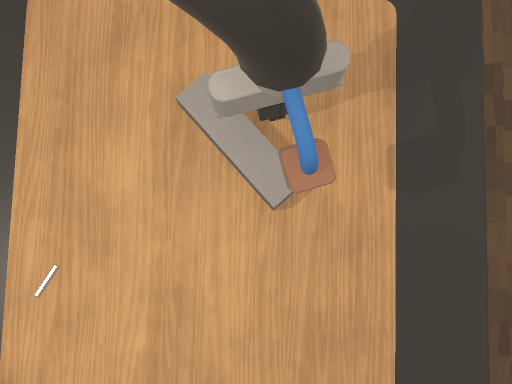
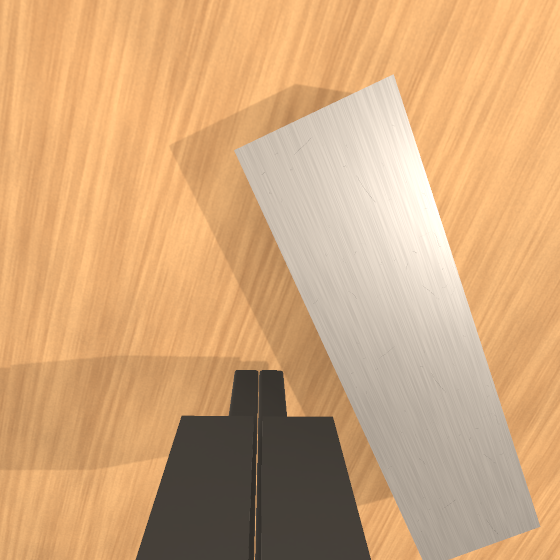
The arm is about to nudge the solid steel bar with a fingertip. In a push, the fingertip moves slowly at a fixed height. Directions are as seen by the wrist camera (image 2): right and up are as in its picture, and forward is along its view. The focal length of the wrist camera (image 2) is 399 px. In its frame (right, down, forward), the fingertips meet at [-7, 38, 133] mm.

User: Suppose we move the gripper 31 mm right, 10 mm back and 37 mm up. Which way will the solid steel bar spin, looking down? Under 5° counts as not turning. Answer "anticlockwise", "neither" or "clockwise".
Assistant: clockwise

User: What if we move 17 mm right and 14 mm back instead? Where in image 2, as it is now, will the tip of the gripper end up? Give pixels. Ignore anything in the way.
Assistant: [312, 408]

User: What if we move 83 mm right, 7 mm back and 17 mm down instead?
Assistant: [522, 455]
